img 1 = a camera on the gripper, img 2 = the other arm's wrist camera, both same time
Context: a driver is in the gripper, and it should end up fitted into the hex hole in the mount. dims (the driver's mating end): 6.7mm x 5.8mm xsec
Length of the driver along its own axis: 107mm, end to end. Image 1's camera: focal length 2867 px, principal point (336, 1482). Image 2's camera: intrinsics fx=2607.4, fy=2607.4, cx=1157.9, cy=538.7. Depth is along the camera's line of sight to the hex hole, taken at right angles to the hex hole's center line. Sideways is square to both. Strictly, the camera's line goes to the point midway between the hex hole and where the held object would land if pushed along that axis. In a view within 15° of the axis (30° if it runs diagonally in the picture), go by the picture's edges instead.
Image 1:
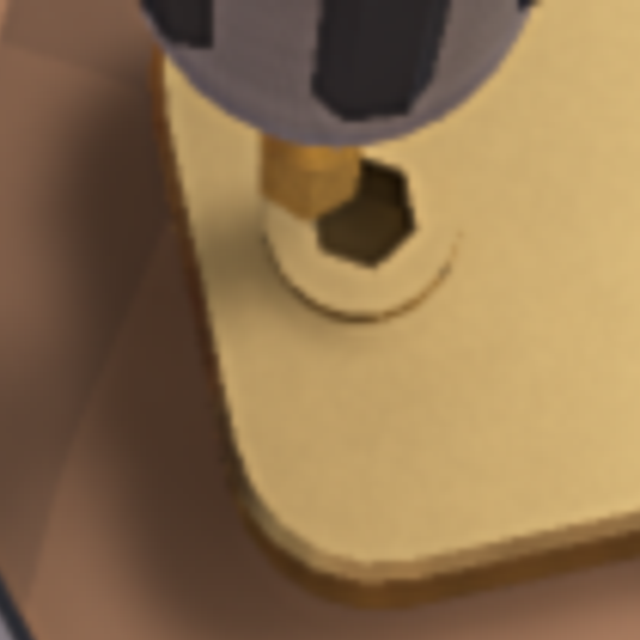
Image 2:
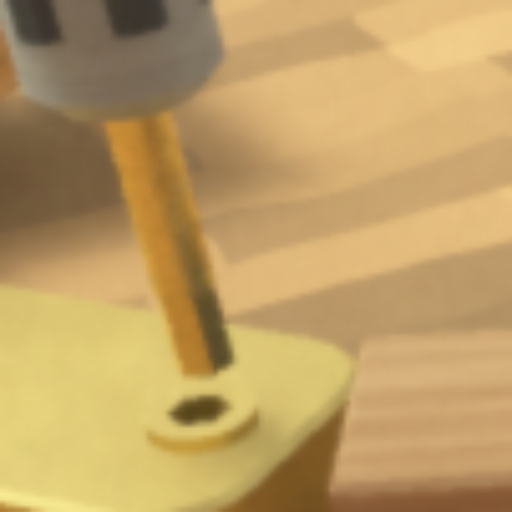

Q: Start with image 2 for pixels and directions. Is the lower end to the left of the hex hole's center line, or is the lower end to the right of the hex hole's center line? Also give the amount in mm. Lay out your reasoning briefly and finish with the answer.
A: Lower end at (206, 366), hex hole at (199, 410)
Gap along the axis ≈ 7.0 mm
Pushed straight in, it lands at (218, 420)
Its miss has a component of 16.2 px to the right
Scale that way ≈ 9.38 px/mm
Offset = 16.2 / 9.38 = 1.7 mm
Final answer: 1.7 mm right

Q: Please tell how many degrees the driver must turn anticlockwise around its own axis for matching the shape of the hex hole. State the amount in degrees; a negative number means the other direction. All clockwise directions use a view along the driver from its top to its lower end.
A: 12

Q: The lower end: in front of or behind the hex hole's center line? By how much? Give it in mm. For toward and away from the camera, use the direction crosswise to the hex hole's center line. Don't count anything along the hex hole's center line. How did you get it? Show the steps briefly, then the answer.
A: Image 2: lower end at (206, 366), hex hole at (199, 410)
Image 1: lower end at (306, 167), hex hole at (362, 211)
Let g be the gap along the axis, d the offset away from image 2's camera, and s the offset to the right in image 2
s ≈ 1.7 mm
In image 2 it looks 4.6 mm out along the axis: 0.87 g + 0.49 d = 4.6
In image 1 it looks -3.4 mm across the axis (right is positive): 0.79 d - 0.61 s = -3.4
Solving: g = 7.0 mm, d = -3.0 mm
Final answer: 3.0 mm in front

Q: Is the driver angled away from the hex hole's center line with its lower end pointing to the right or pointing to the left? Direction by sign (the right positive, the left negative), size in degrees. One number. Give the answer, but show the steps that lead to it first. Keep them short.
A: Lower end at (206, 366)
30 mm back along its center line: (137, 117)
If it were straight, that would be at (151, 118)
The difference has a component of 13.3 px to the left
At about 10.13 px/mm, that's 13.3 / 10.13 = 1.3 mm
Its top leans asin(1.3 / 30) = 2° that way, so its lower end points to the right
Final answer: 2

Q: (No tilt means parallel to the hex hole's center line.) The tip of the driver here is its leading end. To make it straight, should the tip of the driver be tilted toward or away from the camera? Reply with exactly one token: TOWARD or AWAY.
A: AWAY

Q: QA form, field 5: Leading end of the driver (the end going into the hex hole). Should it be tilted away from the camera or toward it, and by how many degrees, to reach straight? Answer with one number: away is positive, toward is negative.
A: 2°
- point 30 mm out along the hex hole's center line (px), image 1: (366, 40)
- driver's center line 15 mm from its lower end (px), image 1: (316, 78)
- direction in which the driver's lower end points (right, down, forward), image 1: [-0.05, -0.13, 0.99]
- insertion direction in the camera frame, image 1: [0.00, -0.14, 0.99]
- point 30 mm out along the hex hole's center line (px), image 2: (145, 169)
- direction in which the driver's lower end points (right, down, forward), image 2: [0.04, 0.83, 0.55]
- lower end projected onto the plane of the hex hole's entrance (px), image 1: (307, 202)

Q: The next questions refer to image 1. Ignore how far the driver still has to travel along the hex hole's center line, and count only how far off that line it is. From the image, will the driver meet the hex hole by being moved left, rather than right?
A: No
